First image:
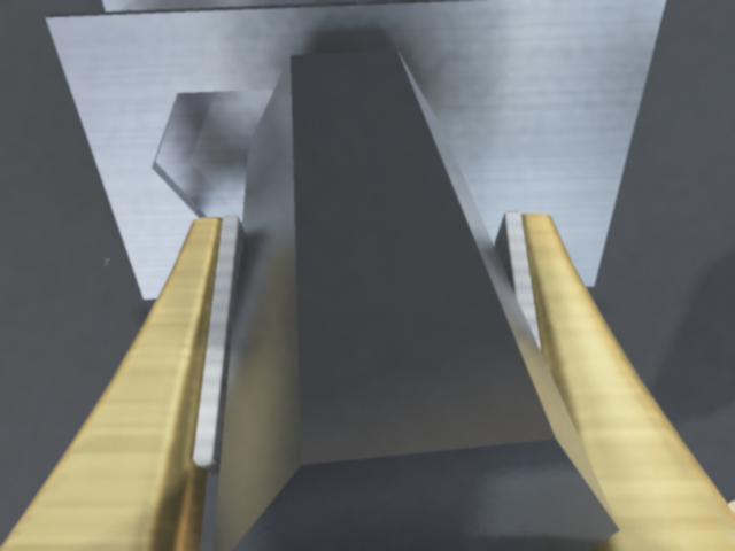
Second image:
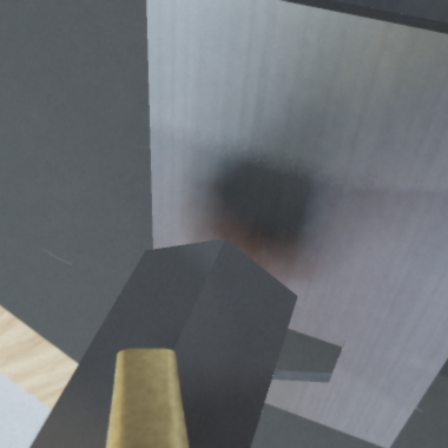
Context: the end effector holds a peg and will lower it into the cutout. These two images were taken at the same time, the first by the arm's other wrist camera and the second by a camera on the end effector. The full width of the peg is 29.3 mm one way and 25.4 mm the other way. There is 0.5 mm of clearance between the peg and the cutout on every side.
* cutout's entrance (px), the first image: (237,165)
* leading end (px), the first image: (347,137)
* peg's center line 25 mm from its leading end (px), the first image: (364,236)
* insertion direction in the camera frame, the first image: [0.00, -0.61, 0.79]
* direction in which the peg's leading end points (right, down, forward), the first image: [-0.11, -0.65, 0.76]
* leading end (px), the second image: (214,303)
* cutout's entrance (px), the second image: (271,340)
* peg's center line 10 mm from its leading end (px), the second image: (195,347)
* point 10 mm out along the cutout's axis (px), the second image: (255,380)
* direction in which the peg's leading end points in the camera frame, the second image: [0.36, -0.66, 0.66]
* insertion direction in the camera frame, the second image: [0.41, -0.72, 0.57]
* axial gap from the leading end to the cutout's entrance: 10.4 mm
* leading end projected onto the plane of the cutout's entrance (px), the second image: (235,260)
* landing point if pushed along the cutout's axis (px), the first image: (349,110)

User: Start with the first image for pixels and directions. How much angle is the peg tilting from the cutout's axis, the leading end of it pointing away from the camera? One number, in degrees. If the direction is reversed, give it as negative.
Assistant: -1

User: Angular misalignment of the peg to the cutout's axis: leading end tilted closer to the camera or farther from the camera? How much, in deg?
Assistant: 1° closer

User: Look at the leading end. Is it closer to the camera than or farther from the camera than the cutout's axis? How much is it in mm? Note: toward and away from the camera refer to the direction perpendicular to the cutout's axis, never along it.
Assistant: 15.1 mm closer

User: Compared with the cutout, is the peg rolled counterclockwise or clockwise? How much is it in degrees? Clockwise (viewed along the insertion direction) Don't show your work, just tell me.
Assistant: 1° clockwise

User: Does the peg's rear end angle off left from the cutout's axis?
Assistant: no

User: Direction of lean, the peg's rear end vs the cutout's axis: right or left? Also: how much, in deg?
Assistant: 7° right
